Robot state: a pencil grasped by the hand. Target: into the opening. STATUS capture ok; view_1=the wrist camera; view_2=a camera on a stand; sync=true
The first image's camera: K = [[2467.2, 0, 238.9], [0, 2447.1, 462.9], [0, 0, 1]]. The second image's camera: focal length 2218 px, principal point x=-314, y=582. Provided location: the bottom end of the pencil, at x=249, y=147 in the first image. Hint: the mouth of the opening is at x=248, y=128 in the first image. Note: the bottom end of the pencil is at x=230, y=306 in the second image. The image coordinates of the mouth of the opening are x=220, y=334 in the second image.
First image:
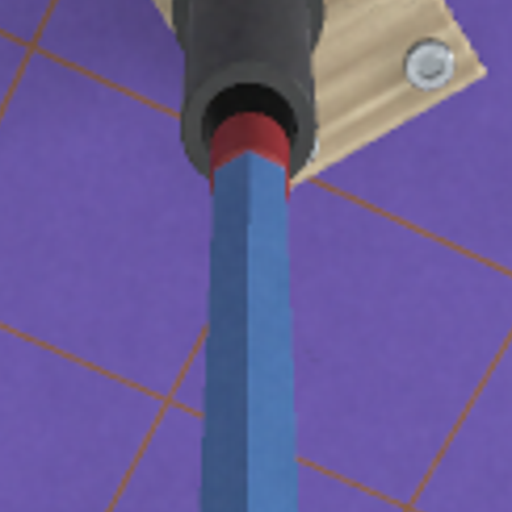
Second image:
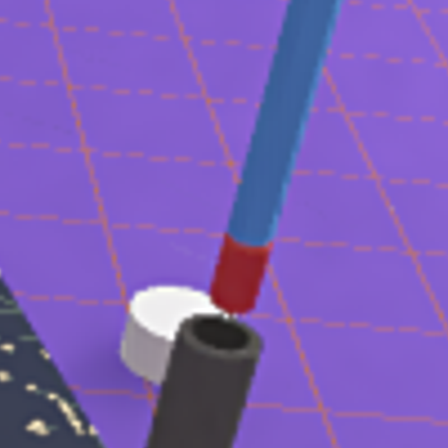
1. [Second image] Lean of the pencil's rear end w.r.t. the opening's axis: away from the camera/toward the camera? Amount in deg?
0 degrees
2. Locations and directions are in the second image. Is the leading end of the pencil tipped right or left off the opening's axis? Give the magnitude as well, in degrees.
0 degrees
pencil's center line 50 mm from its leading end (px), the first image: x=249, y=336
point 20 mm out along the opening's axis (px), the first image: x=249, y=193
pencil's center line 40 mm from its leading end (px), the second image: x=294, y=76
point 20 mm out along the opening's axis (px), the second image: x=251, y=225
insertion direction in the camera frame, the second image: [-0.09, 0.78, 0.62]
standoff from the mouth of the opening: 5 mm
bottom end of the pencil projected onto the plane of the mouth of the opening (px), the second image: x=221, y=334
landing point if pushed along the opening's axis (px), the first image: x=249, y=130
